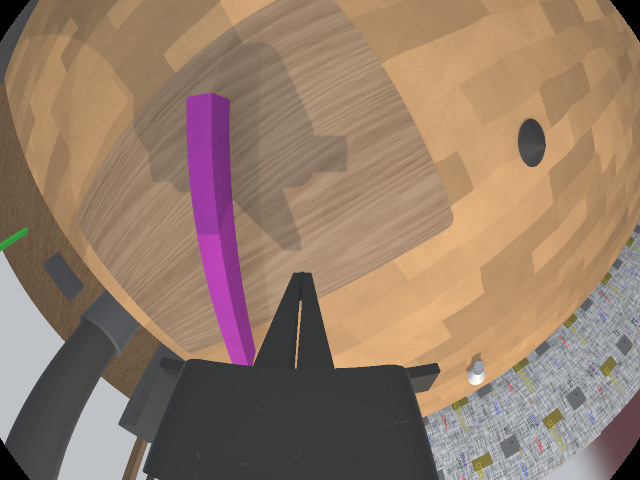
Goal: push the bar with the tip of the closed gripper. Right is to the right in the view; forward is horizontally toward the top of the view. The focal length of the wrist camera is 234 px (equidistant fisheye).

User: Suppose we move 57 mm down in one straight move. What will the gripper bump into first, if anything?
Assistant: The table

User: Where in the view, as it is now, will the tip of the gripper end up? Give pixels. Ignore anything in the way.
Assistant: (305, 243)
